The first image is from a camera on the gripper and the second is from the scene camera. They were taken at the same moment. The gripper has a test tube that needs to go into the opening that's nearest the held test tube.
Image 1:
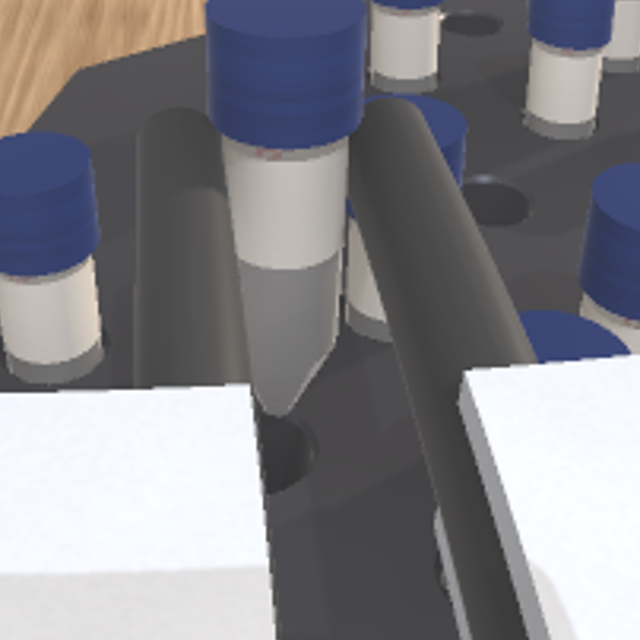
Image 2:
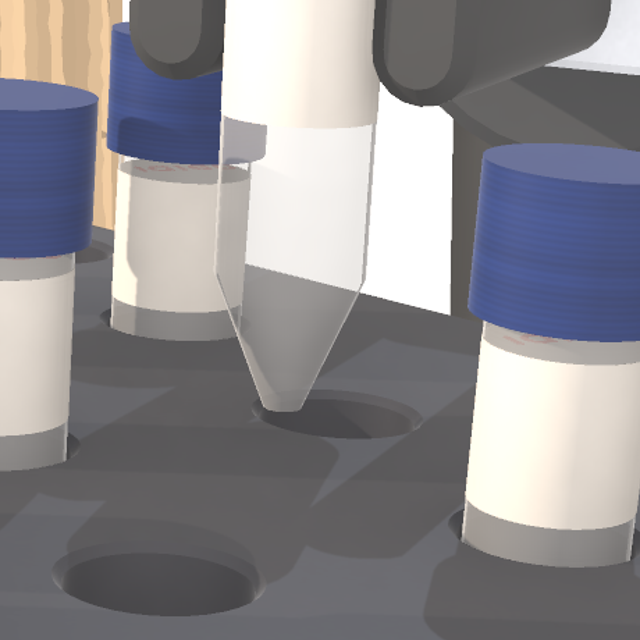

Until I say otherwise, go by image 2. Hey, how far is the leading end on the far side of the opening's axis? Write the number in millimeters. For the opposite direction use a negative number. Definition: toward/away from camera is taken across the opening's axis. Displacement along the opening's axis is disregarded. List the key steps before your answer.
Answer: Image 2: leading end at (282, 407), opening at (337, 413)
Image 1: leading end at (277, 407), opening at (254, 448)
Let g be the gap along the axis, d the offset away from image 2's camera, and s the offset to the right in image 2
s ≈ -5.6 mm
In image 2 it looks 0.2 mm out along the axis: 0.96 g + 0.28 d = 0.2
In image 1 it looks 5.8 mm out along the axis: 0.71 g - 0.64 d - 0.3 s = 5.8
Solving: g = 1.6 mm, d = -4.7 mm
Answer: -4.7

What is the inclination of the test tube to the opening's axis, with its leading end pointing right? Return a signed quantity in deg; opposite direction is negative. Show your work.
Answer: Leading end at (282, 407)
30 mm back along its center line: (299, 104)
If it were straight, that would be at (304, 104)
The difference has a component of 4.9 px left
At about 10.48 px/mm, that's 4.9 / 10.48 = 0.5 mm
Its rear end leans asin(0.5 / 30) = 1° that way, so its leading end points right
Answer: 1

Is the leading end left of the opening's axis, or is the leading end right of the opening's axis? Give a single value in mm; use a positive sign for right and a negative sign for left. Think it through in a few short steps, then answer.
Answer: Leading end at (282, 407), opening at (337, 413)
Gap along the axis ≈ 1.6 mm
Pushed straight in, it lands at (280, 422)
Its miss has a component of 55.4 px left
Scale that way ≈ 9.95 px/mm
Offset = 55.4 / 9.95 = 5.6 mm
Answer: -5.6
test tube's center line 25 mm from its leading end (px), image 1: (282, 260)
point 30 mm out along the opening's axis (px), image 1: (254, 268)
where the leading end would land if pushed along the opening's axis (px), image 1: (277, 415)

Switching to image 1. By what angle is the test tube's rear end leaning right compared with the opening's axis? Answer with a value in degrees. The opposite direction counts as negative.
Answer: 1
